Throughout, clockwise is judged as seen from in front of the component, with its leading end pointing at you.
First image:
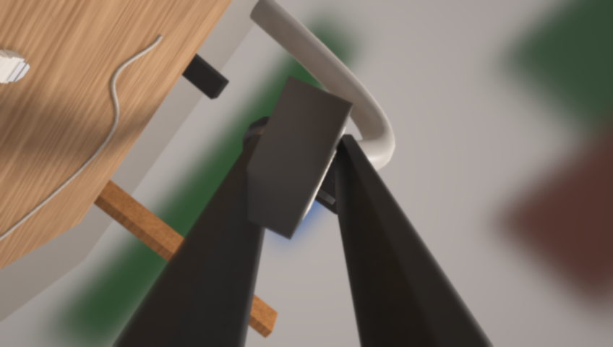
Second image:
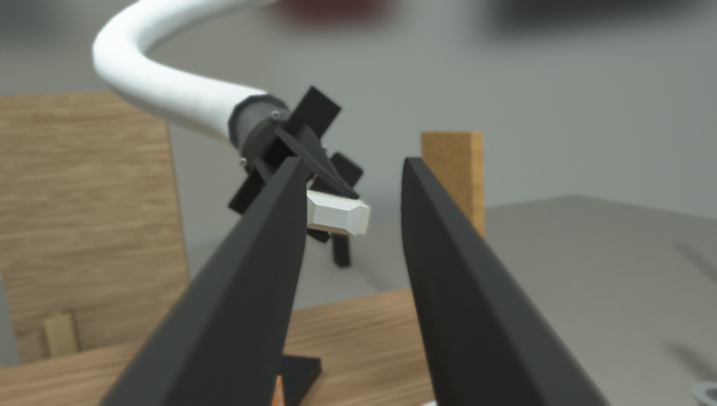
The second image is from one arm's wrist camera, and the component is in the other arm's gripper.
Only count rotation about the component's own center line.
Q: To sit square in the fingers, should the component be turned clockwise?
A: yes
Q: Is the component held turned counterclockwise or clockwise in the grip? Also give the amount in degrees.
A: 25 degrees counterclockwise
